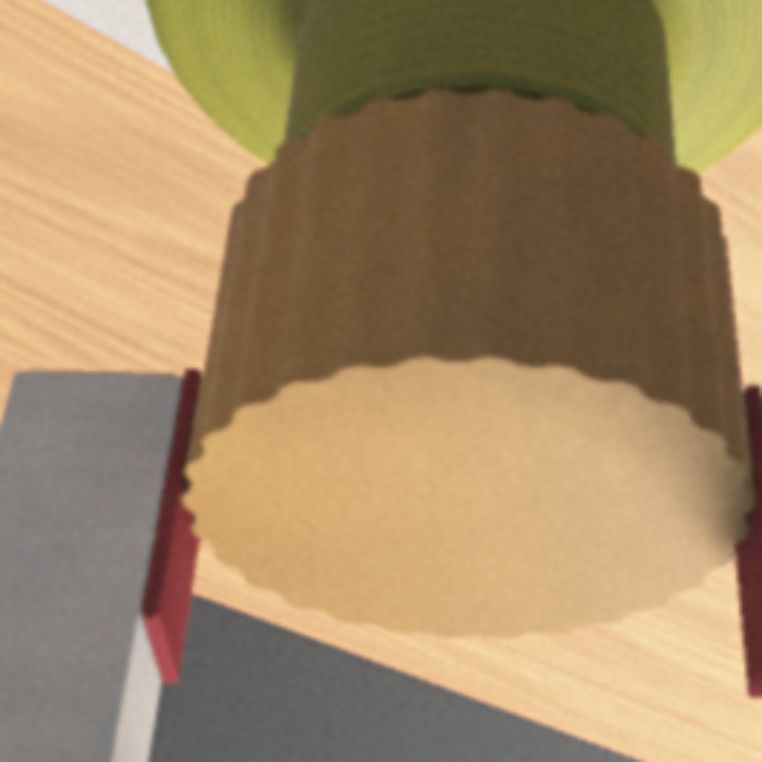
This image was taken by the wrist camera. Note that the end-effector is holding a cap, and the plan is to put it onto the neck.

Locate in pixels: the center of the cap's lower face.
[477, 260]

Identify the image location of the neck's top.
[478, 218]

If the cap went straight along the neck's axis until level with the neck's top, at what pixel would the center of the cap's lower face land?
[479, 211]

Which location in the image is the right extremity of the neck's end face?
[670, 224]

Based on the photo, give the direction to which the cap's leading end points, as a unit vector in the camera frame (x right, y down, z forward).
[0.01, -0.73, 0.68]

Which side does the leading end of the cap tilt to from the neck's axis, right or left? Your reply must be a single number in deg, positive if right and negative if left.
0

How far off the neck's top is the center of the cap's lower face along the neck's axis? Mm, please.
5 mm

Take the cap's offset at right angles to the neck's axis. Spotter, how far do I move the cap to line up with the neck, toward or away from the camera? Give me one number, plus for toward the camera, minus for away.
-1 mm
